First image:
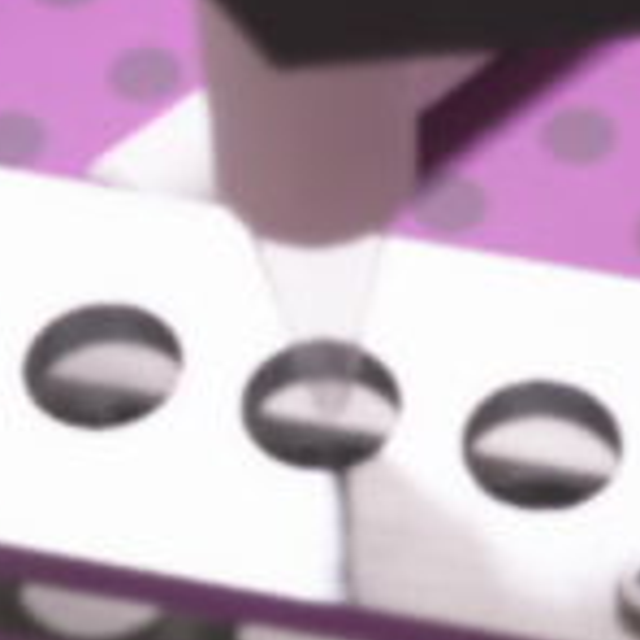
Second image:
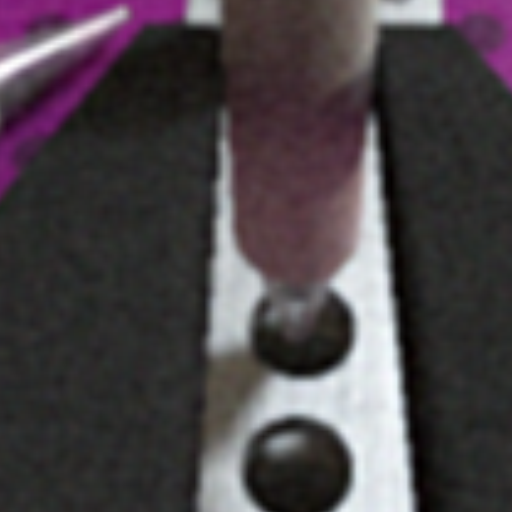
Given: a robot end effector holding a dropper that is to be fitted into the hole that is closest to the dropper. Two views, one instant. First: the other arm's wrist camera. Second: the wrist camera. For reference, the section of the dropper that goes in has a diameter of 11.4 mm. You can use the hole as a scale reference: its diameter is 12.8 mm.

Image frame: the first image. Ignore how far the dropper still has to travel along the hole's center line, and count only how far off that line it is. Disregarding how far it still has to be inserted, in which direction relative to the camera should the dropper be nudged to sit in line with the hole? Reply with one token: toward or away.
away

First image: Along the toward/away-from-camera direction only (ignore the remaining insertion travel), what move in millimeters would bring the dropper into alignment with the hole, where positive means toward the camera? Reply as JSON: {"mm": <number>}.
{"mm": -0.9}

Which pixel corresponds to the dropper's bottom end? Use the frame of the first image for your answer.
(331,404)

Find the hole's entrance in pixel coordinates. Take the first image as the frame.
(321,404)

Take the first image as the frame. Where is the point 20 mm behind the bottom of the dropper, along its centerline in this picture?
(318,231)

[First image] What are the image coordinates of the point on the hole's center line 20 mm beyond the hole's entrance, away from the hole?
(307,232)

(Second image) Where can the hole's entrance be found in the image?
(302,329)

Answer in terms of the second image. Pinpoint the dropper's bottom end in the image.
(296,333)

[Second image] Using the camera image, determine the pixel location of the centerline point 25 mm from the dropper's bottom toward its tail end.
(297,231)

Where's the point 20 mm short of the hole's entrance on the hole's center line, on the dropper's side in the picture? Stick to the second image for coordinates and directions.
(303,250)

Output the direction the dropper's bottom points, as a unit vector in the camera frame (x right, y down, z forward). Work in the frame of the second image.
[0.02, 0.57, 0.82]

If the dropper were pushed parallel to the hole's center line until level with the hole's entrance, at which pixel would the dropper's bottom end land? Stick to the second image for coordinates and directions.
(296,337)

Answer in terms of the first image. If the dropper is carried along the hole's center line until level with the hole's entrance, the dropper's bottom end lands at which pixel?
(331,413)

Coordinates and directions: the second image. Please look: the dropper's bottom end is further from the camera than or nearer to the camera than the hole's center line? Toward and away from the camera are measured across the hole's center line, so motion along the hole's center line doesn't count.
nearer

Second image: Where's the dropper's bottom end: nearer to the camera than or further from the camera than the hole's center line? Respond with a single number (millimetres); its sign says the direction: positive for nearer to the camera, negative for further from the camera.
1.0

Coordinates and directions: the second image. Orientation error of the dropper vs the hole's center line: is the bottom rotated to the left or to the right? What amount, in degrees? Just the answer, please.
0 deg

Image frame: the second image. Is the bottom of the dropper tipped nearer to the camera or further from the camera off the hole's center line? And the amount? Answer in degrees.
0 deg
